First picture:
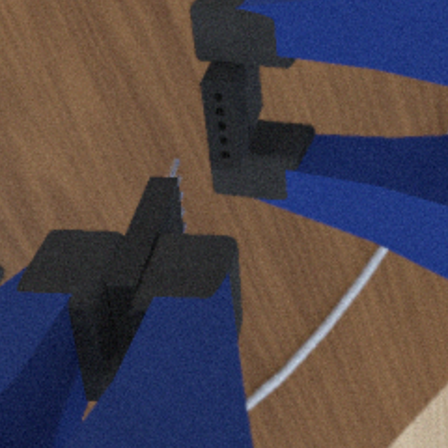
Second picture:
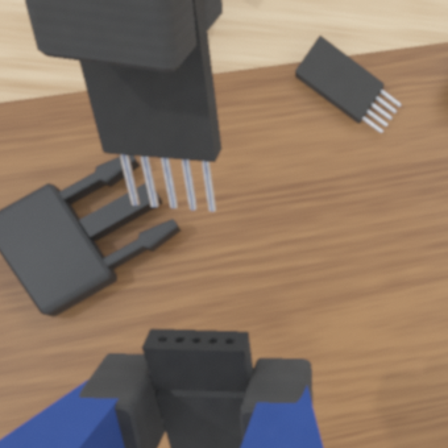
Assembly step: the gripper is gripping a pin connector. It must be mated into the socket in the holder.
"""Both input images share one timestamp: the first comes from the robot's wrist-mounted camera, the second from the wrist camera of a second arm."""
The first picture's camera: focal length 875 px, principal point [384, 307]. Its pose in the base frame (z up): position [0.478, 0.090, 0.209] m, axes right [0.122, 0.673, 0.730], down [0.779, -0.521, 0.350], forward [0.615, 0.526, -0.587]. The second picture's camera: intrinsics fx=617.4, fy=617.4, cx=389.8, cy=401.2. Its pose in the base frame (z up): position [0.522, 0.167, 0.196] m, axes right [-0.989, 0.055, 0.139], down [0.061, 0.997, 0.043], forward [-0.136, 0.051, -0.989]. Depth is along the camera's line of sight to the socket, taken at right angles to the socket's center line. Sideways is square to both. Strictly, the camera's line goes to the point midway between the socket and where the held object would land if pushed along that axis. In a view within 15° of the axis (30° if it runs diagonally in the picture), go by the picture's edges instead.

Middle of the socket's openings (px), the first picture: [221, 126]
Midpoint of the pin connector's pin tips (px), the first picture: [179, 193]
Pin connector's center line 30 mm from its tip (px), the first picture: [131, 326]
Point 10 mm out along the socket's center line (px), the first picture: [208, 157]
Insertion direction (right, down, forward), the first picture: [0.04, -0.62, 0.78]
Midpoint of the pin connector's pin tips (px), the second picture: [174, 206]
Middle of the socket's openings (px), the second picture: [196, 339]
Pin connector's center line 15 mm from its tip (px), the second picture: [151, 87]
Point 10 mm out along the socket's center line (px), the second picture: [184, 283]
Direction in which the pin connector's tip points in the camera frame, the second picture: [-0.07, 0.70, 0.71]
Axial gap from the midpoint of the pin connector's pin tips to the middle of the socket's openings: 20.6 mm
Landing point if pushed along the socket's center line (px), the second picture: [199, 332]
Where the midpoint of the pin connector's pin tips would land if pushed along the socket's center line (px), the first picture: [209, 126]
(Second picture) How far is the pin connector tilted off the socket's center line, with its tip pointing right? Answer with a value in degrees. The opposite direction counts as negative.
0
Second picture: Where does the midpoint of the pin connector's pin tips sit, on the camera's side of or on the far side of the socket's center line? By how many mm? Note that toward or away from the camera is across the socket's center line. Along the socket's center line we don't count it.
Far side, 1.8 mm
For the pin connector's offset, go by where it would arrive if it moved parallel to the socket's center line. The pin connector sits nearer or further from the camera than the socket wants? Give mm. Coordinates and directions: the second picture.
Further, 1.8 mm.
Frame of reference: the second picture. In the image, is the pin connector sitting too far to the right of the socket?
Yes
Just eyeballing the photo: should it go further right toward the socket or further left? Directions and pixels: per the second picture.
It should go further left.
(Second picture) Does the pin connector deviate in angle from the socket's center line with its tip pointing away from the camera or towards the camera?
Away
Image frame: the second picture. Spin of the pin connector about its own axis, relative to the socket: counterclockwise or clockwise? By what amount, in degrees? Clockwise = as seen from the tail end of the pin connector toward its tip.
Clockwise, 2°
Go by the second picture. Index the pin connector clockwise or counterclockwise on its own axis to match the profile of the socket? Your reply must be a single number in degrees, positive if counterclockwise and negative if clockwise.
2
